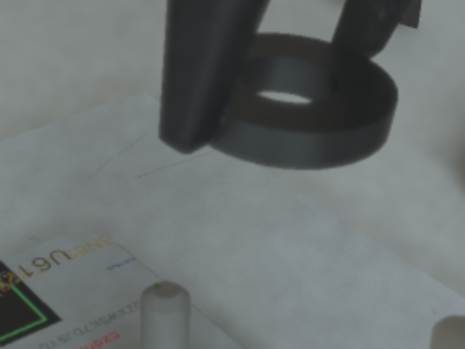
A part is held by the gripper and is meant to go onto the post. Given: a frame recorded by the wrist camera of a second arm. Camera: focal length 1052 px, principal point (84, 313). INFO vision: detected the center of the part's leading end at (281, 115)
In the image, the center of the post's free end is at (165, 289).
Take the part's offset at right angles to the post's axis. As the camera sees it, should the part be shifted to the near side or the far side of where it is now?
the near side
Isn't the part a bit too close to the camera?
No
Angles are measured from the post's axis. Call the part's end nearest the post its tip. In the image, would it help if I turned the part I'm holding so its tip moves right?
Yes
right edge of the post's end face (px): (180, 290)
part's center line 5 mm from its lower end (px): (287, 82)
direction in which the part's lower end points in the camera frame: [-0.05, 0.77, 0.63]
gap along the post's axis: 30.2 mm
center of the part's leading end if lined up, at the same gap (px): (169, 119)
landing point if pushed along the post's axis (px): (264, 285)
